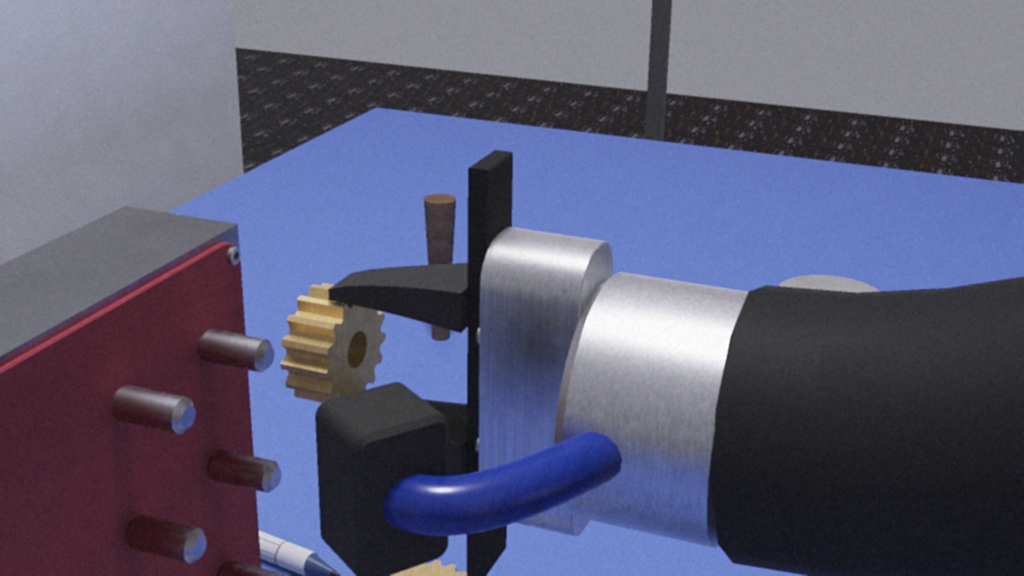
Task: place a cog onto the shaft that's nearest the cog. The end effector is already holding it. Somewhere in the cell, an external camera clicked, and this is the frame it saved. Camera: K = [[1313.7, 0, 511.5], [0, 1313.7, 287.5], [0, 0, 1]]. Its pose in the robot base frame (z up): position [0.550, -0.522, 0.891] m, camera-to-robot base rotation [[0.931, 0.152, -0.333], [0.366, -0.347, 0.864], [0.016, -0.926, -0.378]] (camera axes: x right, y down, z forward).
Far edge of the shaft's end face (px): (274, 357)
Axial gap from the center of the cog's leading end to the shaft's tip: 19.0 mm
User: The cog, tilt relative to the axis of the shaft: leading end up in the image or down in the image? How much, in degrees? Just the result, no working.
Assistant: 0.6° up
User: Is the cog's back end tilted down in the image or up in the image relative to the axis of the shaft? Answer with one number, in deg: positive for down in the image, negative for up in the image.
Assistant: 0.6
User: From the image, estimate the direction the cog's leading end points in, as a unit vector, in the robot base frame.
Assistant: [-1.00, 0.04, -0.01]
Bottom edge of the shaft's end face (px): (267, 367)
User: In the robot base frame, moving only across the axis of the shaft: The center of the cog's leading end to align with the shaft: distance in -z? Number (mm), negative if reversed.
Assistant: 11.3
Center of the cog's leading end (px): (312, 340)
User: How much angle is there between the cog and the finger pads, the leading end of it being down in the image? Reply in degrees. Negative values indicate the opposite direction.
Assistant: 0.4
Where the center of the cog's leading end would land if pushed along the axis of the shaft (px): (257, 330)
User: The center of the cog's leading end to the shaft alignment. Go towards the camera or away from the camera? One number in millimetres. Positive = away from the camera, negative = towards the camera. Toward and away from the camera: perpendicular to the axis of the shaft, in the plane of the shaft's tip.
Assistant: 10.1
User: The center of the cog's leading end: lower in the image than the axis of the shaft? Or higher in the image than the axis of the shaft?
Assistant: Higher
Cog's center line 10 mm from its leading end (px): (341, 346)
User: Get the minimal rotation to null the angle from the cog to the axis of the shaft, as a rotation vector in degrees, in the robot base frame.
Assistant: [0, 0, 2]
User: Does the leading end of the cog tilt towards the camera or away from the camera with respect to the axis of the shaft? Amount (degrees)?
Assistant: 2.0° away
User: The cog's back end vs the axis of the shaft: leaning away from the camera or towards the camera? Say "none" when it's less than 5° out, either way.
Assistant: none
